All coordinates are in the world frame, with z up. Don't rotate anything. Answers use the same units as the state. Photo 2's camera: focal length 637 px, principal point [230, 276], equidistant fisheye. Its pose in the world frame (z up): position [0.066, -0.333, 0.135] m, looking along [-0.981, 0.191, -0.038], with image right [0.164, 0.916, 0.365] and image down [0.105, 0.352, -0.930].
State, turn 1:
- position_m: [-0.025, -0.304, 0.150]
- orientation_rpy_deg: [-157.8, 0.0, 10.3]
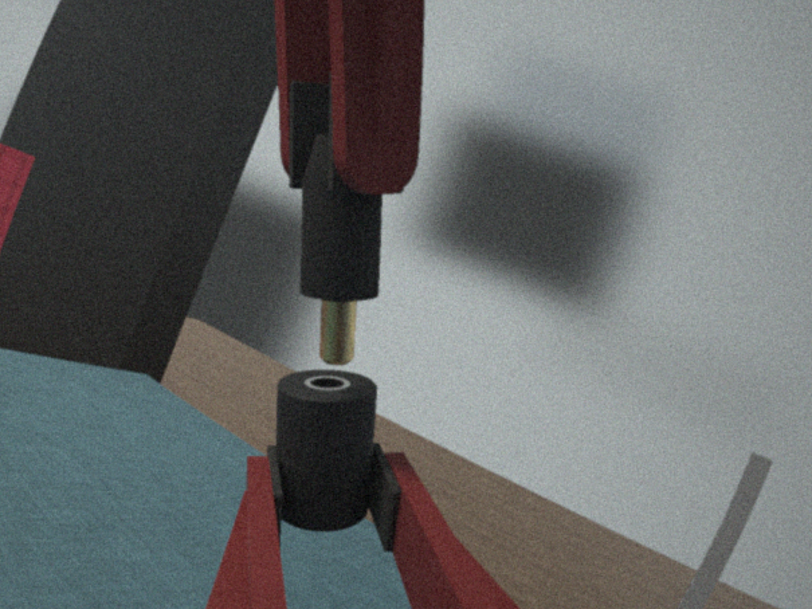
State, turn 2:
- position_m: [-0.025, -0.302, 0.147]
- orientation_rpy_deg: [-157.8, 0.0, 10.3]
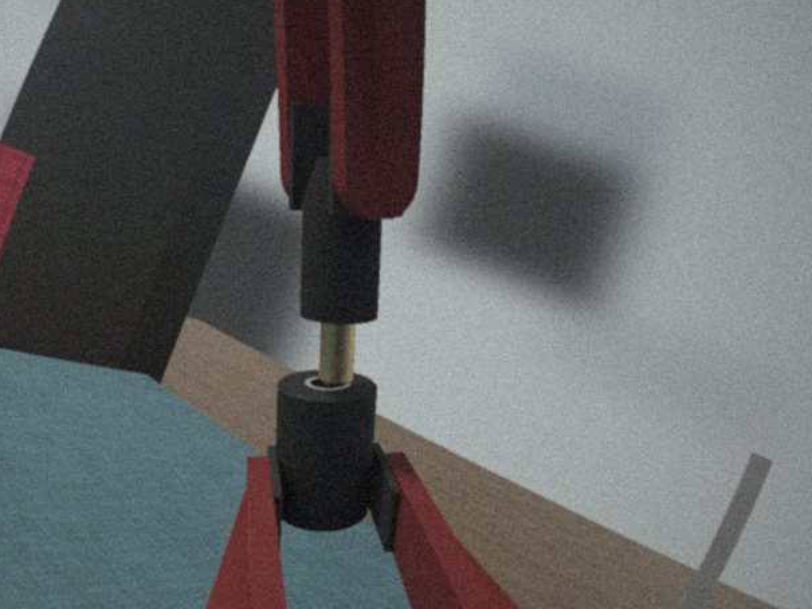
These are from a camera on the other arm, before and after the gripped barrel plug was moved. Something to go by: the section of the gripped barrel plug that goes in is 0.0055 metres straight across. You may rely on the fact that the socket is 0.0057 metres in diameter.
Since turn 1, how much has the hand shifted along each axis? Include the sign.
[0.000, 0.002, -0.003]
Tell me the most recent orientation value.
[-157.8, 0.0, 10.3]
